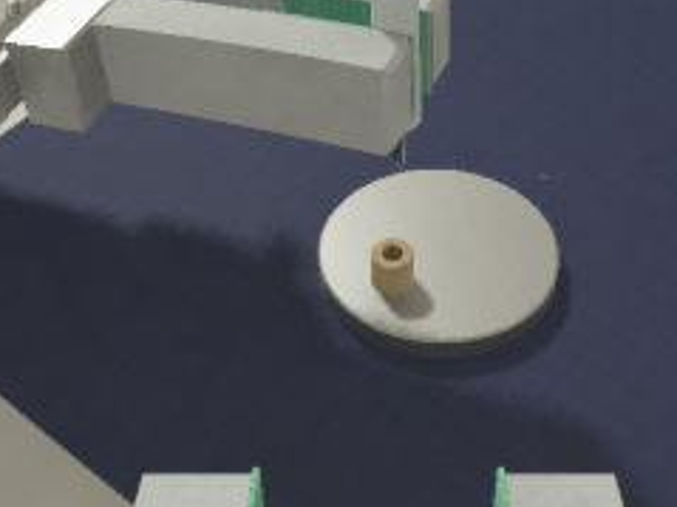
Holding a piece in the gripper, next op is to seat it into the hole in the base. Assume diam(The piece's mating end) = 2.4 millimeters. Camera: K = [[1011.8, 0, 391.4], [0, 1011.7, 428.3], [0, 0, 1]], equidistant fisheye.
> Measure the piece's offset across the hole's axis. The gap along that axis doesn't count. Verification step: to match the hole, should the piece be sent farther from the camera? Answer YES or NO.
NO

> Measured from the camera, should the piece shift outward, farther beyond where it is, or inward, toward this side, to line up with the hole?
Inward

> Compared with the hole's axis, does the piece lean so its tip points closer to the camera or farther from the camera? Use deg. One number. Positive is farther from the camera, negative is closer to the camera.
-0.6

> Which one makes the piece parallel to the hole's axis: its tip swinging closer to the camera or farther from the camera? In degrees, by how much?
0.6° farther

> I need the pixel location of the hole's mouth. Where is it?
(392, 252)

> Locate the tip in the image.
(400, 169)

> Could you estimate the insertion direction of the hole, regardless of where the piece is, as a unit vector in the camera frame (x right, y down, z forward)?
[0.01, 0.56, 0.83]

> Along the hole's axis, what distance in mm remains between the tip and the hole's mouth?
25.4 mm

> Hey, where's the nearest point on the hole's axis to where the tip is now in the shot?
(391, 175)

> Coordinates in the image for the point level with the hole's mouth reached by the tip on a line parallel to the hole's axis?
(400, 246)

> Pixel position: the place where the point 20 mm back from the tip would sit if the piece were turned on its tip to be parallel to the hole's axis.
(400, 101)

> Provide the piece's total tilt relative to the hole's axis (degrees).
1.4
